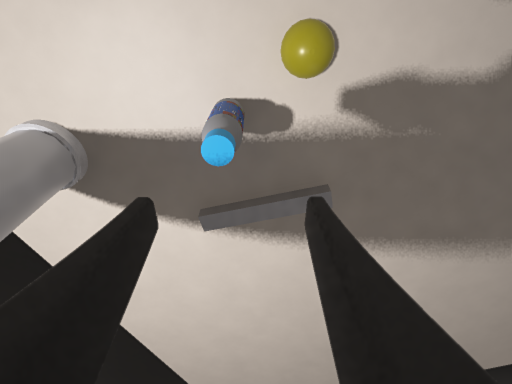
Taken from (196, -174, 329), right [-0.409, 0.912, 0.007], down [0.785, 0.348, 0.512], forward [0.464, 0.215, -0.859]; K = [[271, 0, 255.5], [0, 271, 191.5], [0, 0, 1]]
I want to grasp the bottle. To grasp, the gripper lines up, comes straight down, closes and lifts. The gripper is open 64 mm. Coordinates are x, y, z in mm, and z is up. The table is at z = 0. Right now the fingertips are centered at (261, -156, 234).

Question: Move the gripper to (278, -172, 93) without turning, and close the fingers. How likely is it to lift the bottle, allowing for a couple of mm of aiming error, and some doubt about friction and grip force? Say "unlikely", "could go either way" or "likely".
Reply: likely

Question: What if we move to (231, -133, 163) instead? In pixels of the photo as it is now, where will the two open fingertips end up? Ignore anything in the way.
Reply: (240, 121) and (344, 121)

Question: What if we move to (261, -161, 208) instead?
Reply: (161, 178) and (288, 177)
